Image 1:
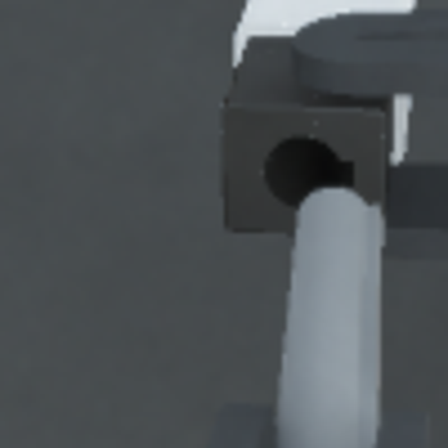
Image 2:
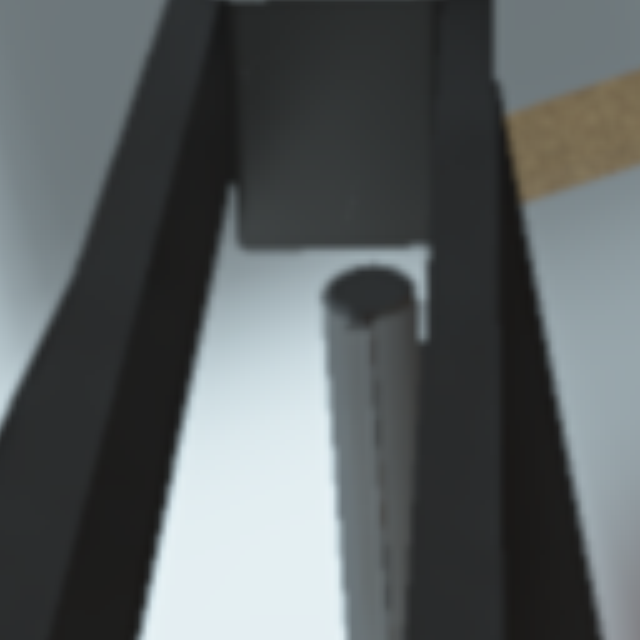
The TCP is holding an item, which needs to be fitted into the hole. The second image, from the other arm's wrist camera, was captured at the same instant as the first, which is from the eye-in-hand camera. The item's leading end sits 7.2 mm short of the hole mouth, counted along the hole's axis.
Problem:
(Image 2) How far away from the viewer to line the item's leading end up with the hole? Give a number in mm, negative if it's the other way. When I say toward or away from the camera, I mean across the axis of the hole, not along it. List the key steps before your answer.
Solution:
Image 2: leading end at (369, 286), hole at (341, 187)
Image 1: leading end at (334, 217), hole at (303, 172)
Let g be the gap along the axis, d the offset away from image 2's camera, and s the offset to the right in image 2
s ≈ 2.2 mm
In image 2 it looks 8.4 mm out along the axis: 0.85 g - 0.53 d = 8.4
In image 1 it looks 4.6 mm across the axis (right is positive): -0.98 d + 0.18 s = 4.6
Solving: g = 7.2 mm, d = -4.3 mm
Final answer: 4.3

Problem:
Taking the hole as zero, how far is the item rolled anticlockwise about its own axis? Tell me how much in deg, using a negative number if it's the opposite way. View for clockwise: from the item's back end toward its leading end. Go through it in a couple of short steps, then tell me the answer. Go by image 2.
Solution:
Across its leading end, its midline runs from (328, 284) to (410, 288)
Matched to the hole, that would run from (327, 288) to (410, 284)
So it's rolled about 11° anticlockwise
Final answer: 11

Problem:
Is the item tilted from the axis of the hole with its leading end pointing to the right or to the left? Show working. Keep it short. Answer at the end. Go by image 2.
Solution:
Leading end at (369, 286)
30 mm back along its center line: (386, 575)
If it were straight, that would be at (373, 565)
The difference has a component of 12.8 px to the right
At about 11.0 px/mm, that's 12.8 / 11.0 = 1.2 mm
Its back end leans asin(1.2 / 30) = 2° that way, so its leading end points to the left
Final answer: left

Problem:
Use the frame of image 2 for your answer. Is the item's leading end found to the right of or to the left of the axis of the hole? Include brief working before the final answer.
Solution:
Leading end at (369, 286), hole at (341, 187)
Gap along the axis ≈ 7.2 mm
Pushed straight in, it lands at (367, 214)
Its miss has a component of 25.5 px to the right
Scale that way ≈ 11.66 px/mm
Offset = 25.5 / 11.66 = 2.2 mm
Final answer: right
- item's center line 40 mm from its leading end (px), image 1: (321, 410)
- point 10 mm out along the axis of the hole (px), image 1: (295, 208)
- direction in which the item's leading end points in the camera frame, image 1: [-0.05, -0.45, 0.89]
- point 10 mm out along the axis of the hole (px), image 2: (344, 285)
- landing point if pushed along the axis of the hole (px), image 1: (338, 191)
